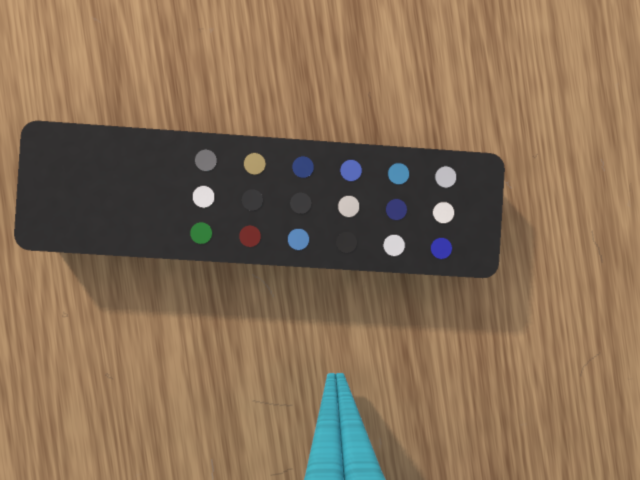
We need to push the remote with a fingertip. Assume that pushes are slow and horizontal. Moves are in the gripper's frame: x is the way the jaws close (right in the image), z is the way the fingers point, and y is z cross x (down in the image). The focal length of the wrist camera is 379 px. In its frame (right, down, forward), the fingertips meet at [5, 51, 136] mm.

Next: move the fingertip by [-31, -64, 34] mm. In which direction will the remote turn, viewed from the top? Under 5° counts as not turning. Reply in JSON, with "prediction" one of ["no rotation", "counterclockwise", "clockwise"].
{"prediction": "no rotation"}
